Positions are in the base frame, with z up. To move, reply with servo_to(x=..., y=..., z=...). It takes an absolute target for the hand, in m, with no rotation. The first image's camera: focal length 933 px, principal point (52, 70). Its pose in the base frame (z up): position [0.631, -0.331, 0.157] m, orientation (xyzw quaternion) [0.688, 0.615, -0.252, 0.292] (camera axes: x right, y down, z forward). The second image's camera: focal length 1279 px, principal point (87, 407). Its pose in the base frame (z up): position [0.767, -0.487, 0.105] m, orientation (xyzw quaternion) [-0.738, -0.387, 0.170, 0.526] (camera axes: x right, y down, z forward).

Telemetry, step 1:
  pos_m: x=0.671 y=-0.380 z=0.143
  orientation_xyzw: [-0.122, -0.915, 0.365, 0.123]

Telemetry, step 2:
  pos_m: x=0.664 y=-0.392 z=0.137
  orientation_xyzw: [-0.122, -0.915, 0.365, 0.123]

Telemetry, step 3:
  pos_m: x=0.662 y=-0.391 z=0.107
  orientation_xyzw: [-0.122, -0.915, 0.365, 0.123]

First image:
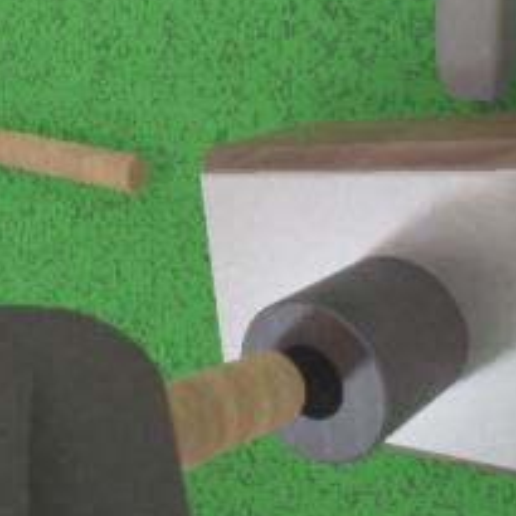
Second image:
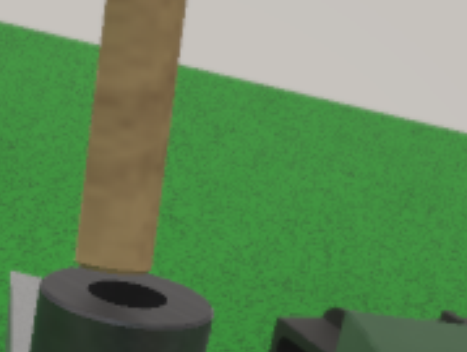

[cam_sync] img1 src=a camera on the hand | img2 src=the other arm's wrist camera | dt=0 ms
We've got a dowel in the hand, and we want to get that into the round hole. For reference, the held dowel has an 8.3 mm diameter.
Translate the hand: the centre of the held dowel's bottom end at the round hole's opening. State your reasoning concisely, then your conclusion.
Now at x=0.662 y=-0.391 z=0.107
Move by x=0.000 y=0.003 z=-0.003
x: 0.662 + 0.000 = 0.662
y: -0.391 + 0.003 = -0.388
z: 0.107 - 0.003 = 0.104
Final answer: servo_to(x=0.662, y=-0.388, z=0.104)

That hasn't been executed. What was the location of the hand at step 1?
x=0.671 y=-0.380 z=0.143
